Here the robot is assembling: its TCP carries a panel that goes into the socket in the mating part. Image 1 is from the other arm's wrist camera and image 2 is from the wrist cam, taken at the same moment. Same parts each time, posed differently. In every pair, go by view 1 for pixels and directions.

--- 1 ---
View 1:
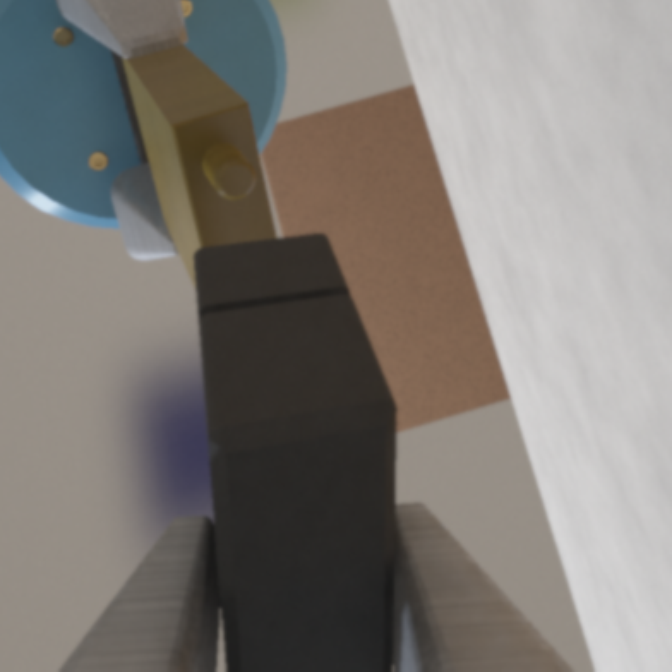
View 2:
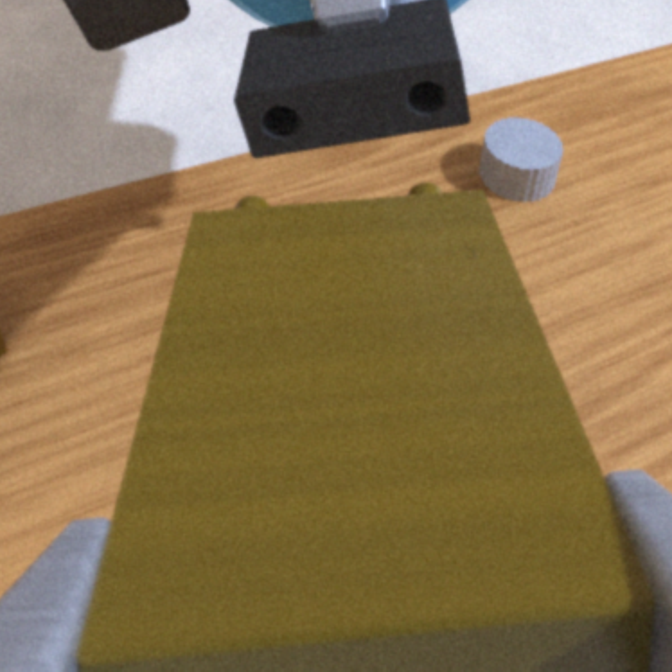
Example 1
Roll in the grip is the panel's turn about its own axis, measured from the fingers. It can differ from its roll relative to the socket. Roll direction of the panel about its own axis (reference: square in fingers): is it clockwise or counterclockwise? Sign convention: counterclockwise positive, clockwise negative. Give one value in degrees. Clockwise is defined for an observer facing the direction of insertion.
0
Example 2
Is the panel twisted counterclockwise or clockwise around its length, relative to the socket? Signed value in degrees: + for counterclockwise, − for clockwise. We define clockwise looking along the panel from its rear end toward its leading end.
-8
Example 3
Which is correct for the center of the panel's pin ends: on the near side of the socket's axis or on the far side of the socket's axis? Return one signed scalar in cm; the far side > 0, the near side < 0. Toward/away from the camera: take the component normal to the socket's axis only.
-0.22
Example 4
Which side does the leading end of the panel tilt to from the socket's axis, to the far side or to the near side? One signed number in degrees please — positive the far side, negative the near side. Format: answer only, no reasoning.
-4
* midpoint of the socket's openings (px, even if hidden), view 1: [269, 400]

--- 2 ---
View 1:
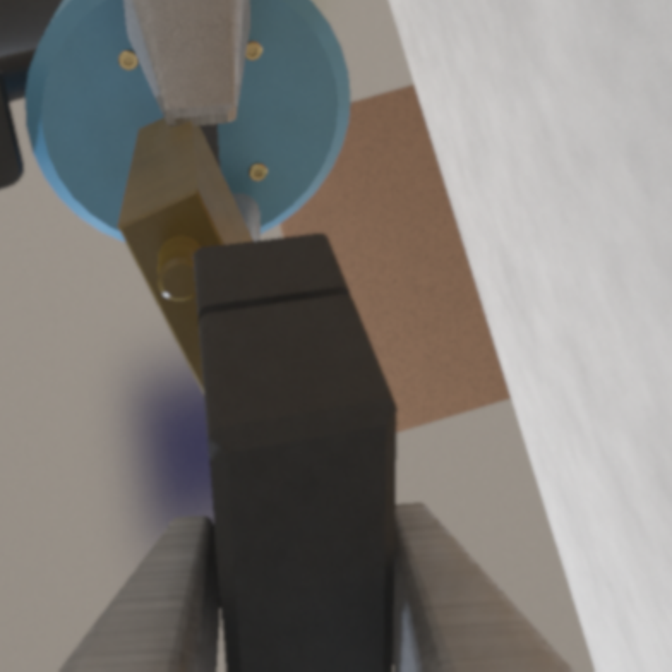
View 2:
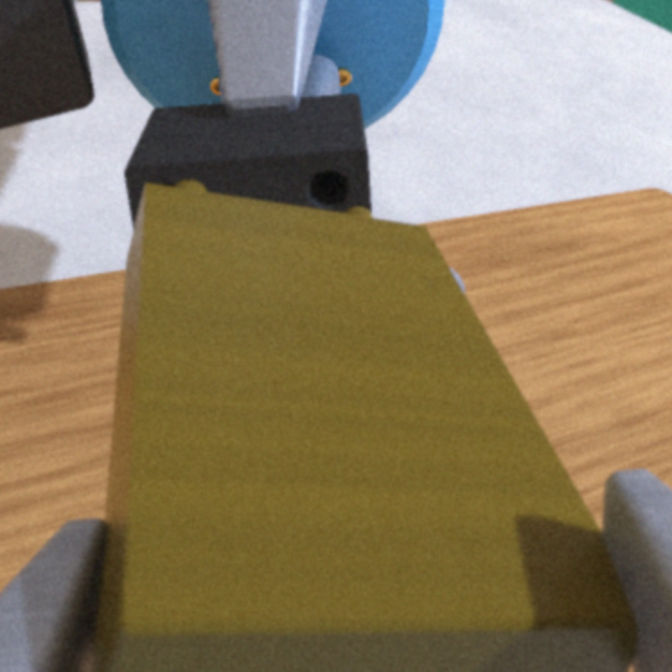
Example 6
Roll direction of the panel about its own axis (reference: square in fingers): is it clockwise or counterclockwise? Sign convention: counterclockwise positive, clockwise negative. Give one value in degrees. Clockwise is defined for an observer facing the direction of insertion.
-20
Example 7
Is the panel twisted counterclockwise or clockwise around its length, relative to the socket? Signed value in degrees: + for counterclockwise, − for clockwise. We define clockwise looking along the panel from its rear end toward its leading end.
-20
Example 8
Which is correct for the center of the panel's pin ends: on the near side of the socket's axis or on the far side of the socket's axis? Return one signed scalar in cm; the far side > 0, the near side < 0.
0.43
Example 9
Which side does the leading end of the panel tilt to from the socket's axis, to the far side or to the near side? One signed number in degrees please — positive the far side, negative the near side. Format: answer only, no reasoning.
-10
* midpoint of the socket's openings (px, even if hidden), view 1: [269, 400]

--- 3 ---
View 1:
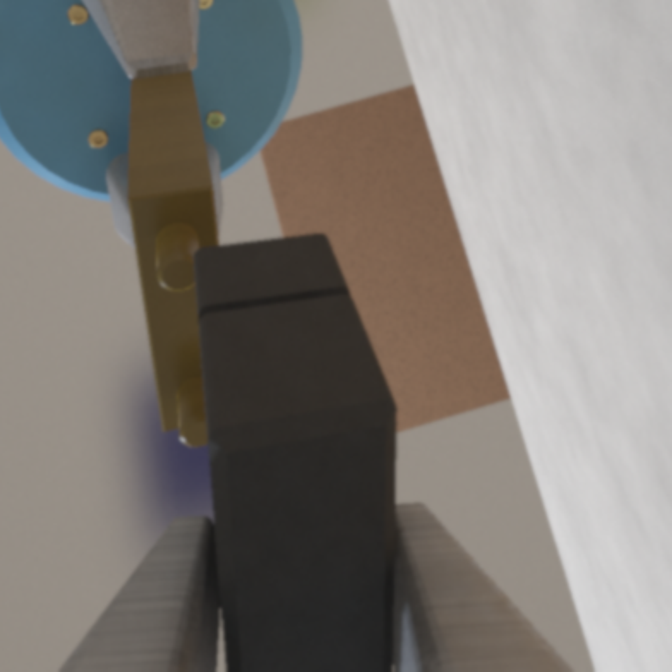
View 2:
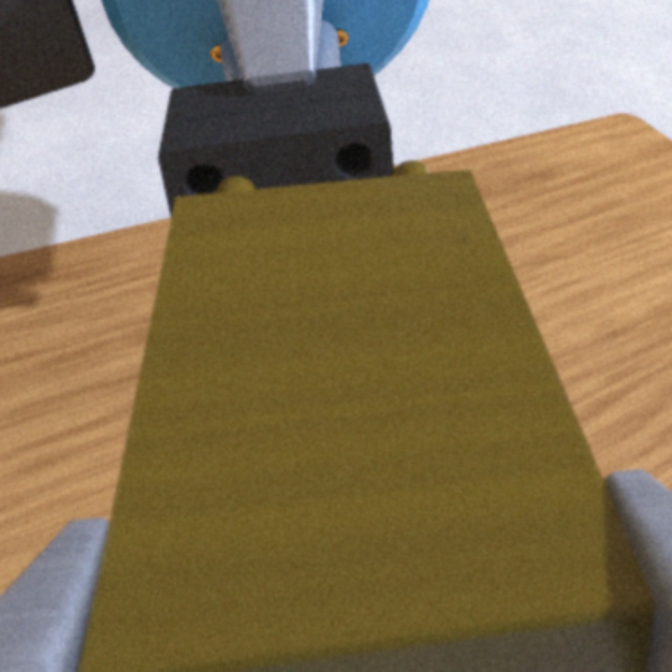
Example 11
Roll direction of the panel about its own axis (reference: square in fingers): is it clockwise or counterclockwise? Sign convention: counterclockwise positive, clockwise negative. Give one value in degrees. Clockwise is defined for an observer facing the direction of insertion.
0
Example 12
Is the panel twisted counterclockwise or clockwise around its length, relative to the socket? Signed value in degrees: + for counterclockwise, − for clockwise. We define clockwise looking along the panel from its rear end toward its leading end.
-2
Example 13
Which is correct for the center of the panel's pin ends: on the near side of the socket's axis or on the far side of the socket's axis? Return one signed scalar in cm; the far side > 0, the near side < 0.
0.63
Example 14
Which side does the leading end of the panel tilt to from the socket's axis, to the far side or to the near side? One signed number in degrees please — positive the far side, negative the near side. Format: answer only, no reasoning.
2
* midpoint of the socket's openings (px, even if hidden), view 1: [269, 400]

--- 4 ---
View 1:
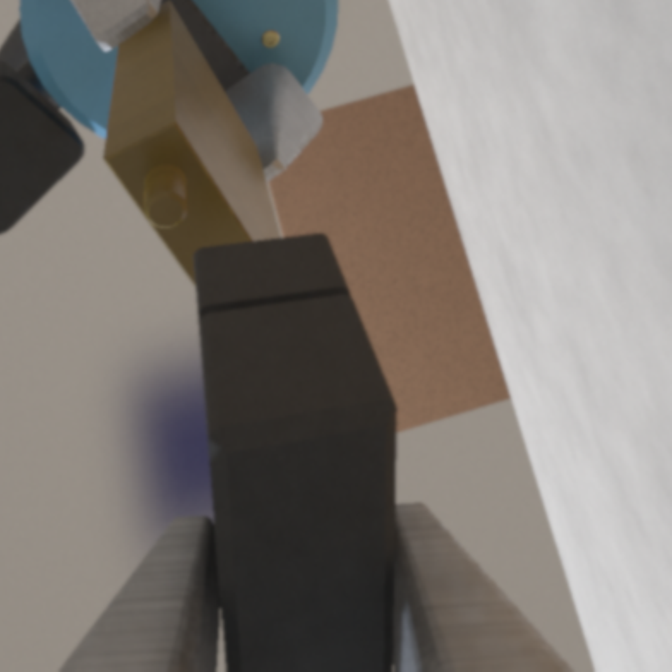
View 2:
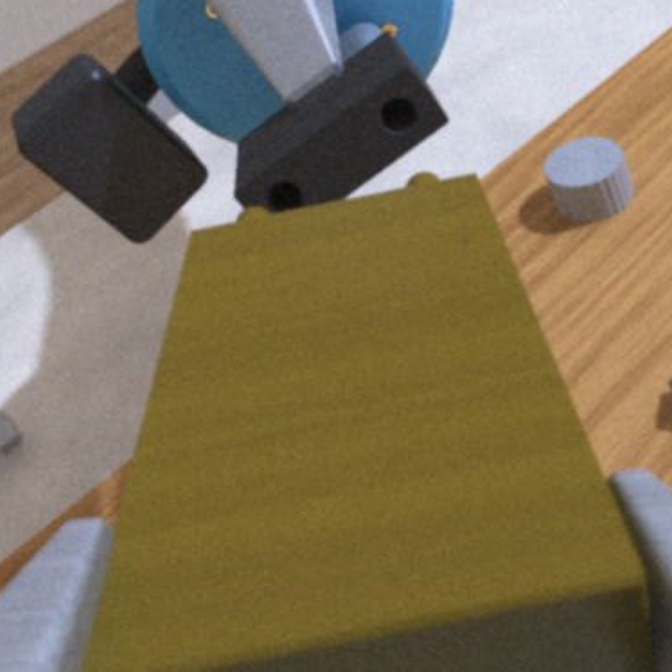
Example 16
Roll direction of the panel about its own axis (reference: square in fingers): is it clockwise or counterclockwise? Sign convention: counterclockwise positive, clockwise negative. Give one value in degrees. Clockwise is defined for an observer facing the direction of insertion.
8
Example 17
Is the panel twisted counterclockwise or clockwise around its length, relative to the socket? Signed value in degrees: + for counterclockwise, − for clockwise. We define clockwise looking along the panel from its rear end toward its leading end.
-25
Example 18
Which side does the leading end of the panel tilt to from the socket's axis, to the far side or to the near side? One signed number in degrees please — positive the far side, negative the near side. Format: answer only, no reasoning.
4
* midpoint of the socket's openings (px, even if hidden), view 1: [269, 400]

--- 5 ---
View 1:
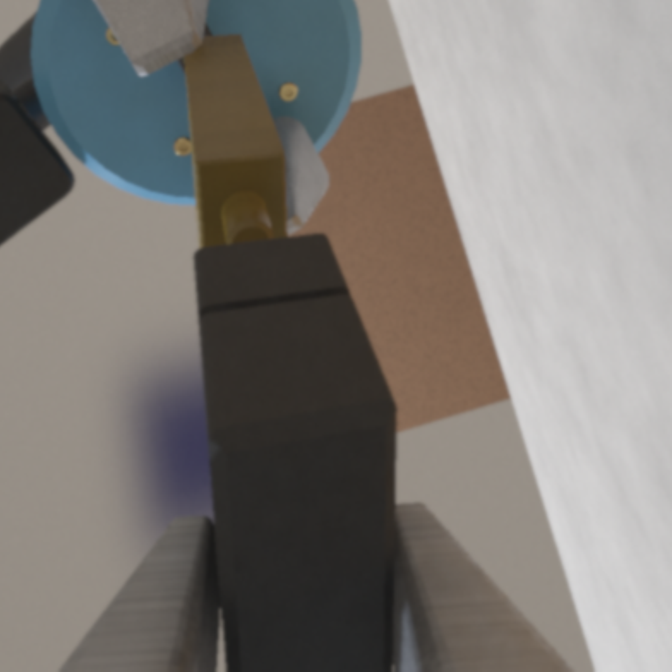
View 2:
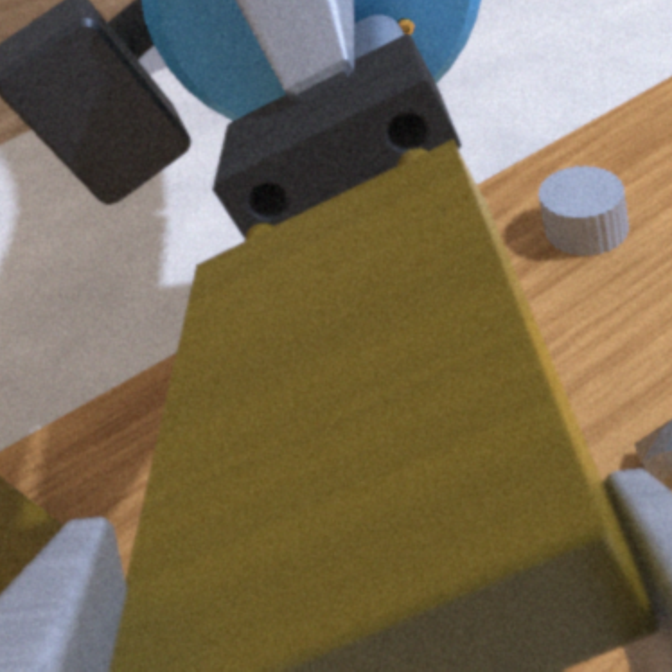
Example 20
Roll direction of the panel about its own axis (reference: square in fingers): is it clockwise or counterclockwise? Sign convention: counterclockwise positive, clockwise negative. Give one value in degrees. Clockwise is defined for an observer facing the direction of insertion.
24
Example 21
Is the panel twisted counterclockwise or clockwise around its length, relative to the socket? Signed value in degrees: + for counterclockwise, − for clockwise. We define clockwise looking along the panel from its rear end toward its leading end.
0
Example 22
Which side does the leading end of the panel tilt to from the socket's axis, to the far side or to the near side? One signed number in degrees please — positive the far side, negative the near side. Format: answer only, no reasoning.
0
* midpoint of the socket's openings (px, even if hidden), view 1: [269, 400]

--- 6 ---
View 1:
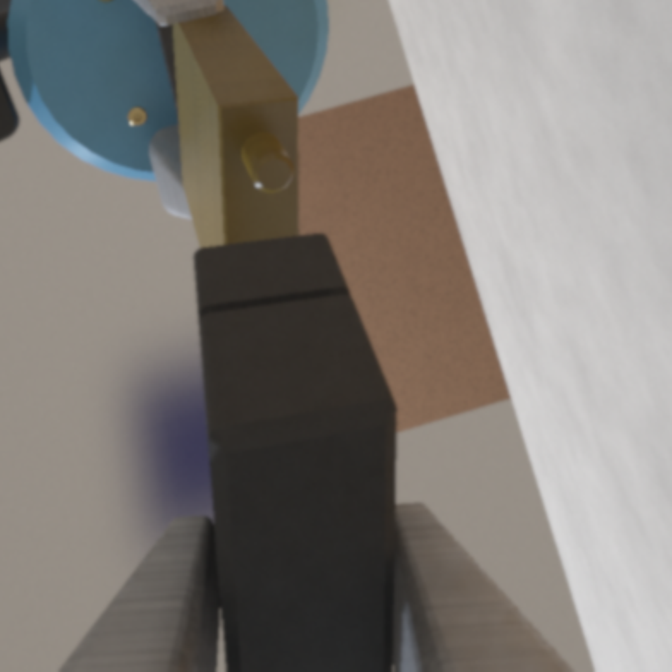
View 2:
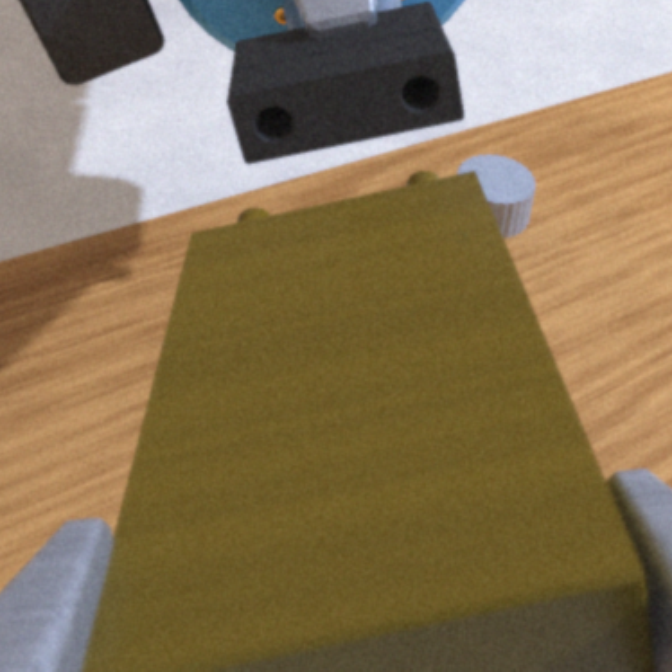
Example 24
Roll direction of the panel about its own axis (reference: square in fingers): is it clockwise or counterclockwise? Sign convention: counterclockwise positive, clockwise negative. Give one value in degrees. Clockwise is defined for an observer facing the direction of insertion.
9
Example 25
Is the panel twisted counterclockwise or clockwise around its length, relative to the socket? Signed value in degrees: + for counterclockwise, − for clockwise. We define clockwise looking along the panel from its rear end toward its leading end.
1
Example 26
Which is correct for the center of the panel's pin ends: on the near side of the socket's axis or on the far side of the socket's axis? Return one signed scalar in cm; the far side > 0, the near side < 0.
-0.28
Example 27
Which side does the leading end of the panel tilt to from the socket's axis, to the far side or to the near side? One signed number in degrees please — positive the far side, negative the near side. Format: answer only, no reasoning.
1
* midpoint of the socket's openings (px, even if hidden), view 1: [269, 400]
